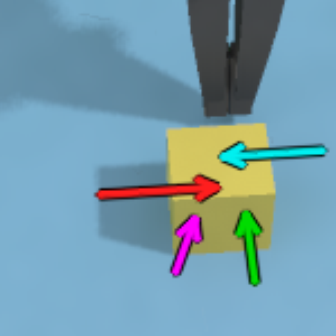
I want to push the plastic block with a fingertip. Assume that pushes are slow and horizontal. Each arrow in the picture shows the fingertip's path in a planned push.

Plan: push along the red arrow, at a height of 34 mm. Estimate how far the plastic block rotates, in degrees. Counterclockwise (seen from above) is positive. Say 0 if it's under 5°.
24

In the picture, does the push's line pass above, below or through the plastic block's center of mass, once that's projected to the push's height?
Below it

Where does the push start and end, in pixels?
From (100, 194) to (216, 187)
